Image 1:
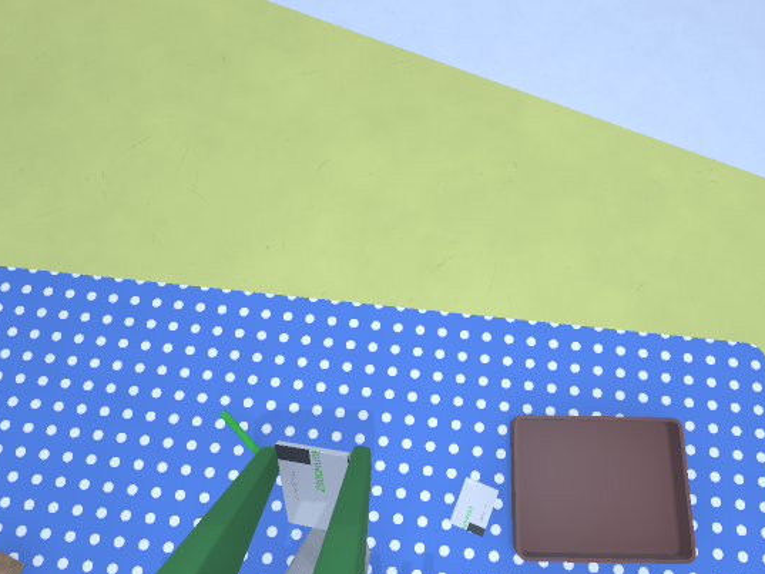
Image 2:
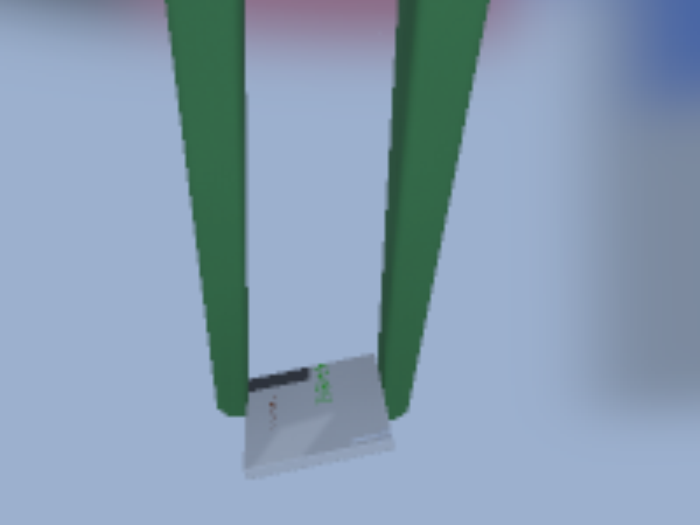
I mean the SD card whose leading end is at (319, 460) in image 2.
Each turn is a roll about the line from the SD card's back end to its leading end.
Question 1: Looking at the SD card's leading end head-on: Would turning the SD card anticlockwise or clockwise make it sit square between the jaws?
clockwise
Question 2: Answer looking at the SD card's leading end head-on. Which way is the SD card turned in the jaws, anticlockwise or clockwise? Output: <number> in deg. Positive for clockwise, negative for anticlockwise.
-14
